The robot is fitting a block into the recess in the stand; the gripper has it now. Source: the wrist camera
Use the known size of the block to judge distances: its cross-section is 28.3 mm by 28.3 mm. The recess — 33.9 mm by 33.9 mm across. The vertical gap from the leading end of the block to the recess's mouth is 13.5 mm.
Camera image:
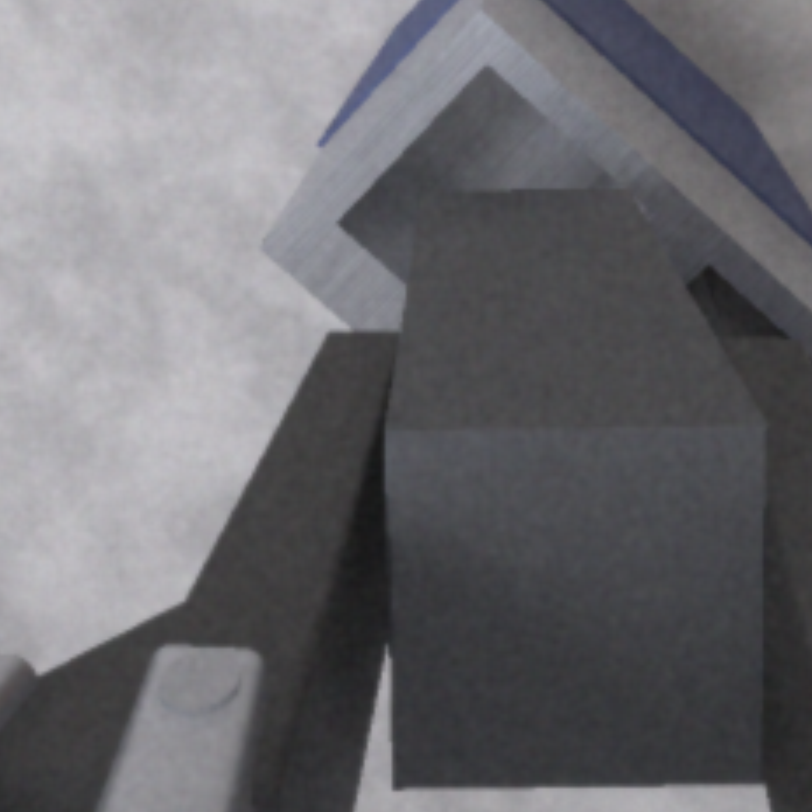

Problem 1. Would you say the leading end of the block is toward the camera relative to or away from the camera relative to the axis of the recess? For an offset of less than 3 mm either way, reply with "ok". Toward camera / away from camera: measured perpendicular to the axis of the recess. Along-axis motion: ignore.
Away
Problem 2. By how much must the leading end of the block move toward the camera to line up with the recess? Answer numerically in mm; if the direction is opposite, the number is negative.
+4.7
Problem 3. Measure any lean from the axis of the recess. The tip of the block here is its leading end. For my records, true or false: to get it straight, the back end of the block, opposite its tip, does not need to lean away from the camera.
False
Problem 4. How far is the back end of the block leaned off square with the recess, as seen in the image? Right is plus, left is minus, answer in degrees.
3°
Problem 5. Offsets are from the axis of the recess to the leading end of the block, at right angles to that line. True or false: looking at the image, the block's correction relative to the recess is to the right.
False
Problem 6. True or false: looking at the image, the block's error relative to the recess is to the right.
True
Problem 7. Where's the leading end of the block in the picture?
(525, 289)
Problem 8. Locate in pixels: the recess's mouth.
(493, 219)
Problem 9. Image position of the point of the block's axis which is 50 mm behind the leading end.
(552, 455)
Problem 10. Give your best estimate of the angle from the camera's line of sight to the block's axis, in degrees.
18°
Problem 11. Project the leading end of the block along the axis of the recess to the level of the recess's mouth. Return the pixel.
(527, 252)
